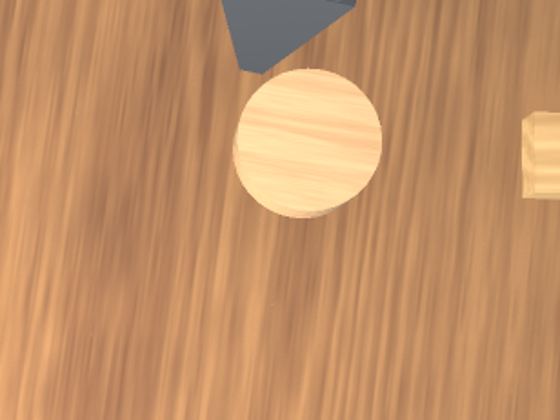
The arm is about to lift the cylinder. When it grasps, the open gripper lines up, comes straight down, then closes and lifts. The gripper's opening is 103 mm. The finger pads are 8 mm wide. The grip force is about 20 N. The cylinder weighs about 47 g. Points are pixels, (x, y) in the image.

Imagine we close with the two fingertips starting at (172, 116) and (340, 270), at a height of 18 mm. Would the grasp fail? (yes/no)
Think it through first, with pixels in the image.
Way in: clear.
The fingers overlap it by 6 mm from their tips.
They only catch its edge, so the first finger pushes it aside.
Answer: yes
